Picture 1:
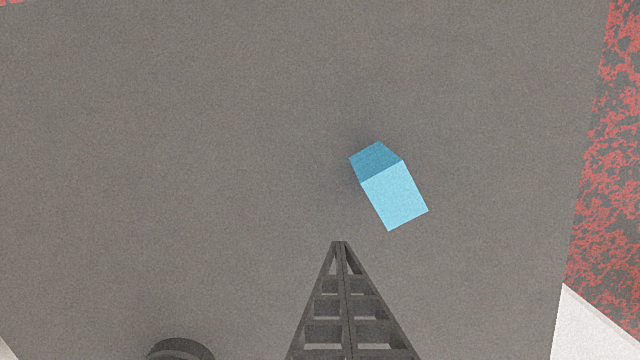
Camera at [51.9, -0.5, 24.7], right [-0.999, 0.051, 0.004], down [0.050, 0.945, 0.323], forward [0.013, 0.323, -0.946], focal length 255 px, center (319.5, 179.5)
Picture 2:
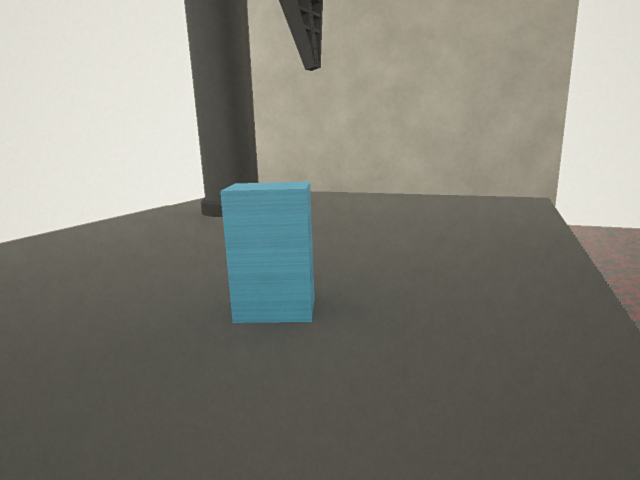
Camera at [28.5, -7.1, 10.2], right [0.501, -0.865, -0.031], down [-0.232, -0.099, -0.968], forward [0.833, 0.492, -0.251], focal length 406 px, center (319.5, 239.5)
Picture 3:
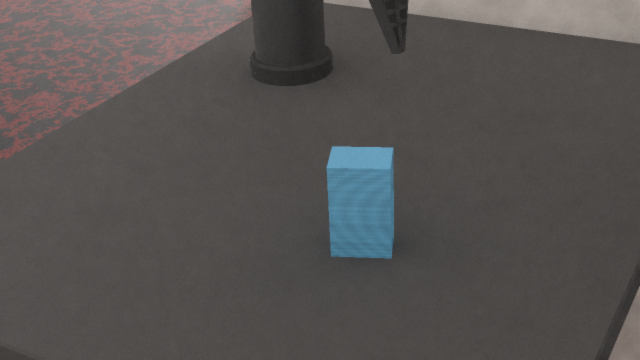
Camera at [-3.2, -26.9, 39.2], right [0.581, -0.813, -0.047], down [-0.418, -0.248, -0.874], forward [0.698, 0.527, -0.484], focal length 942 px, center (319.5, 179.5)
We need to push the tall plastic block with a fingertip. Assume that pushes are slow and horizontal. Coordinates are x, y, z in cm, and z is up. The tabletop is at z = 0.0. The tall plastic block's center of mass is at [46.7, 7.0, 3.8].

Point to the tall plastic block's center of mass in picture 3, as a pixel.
[361, 202]
